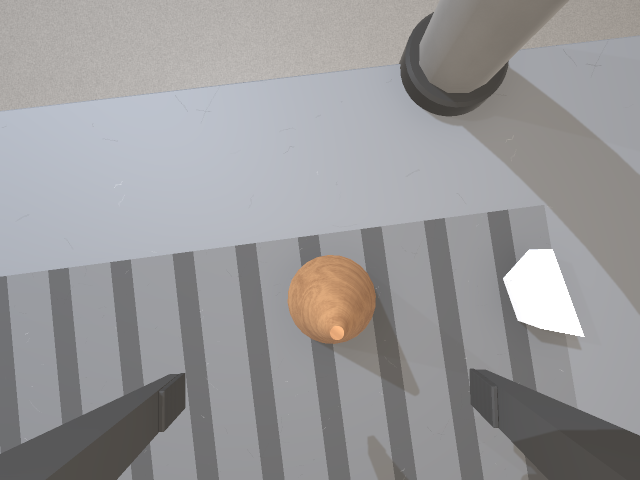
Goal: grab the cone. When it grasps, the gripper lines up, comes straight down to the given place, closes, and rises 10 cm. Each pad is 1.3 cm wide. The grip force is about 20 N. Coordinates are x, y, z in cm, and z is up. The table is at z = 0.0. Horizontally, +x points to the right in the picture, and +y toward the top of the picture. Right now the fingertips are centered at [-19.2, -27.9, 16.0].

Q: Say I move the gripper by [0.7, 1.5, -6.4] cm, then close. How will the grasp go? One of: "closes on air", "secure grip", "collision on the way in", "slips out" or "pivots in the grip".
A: secure grip

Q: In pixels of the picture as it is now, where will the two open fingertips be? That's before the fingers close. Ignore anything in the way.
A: [245, 315] and [428, 312]

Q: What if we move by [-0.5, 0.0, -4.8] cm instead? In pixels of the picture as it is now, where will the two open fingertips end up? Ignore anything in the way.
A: [217, 350] and [418, 347]

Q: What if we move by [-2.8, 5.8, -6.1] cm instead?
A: [187, 242] and [371, 239]

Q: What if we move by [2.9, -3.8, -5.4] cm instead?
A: [280, 416] and [477, 414]

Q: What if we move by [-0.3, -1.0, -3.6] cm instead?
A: [211, 378] and [429, 375]
